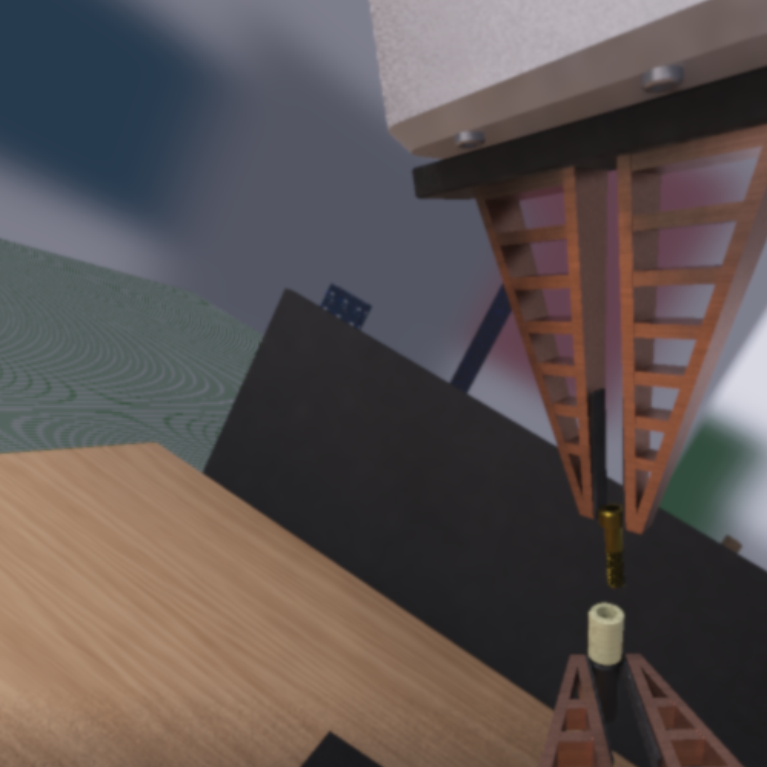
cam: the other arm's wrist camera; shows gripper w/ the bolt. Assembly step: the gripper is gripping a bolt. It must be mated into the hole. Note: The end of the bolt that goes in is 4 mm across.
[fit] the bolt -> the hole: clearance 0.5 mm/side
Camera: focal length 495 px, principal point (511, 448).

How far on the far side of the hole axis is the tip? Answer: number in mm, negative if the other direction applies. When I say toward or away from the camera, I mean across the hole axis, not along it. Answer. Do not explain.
-1
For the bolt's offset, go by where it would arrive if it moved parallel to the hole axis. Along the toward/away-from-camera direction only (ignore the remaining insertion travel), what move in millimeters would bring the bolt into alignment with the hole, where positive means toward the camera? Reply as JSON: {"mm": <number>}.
{"mm": -1}
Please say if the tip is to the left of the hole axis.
no
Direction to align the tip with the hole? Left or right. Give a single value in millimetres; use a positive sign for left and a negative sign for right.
2
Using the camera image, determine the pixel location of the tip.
(616, 583)
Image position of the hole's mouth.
(606, 612)
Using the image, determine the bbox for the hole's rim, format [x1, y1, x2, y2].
[596, 606, 617, 618]
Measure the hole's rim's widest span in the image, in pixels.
22 px
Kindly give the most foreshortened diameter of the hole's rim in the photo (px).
12 px
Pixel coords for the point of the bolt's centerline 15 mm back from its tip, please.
(613, 523)
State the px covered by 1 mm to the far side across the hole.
2.5
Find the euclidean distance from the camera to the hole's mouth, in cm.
12.5 cm
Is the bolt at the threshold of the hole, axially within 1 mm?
no
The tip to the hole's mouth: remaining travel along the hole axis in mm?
9 mm
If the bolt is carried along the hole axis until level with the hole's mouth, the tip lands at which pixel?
(614, 616)
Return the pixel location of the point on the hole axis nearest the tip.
(608, 580)
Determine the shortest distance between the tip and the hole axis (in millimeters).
2 mm
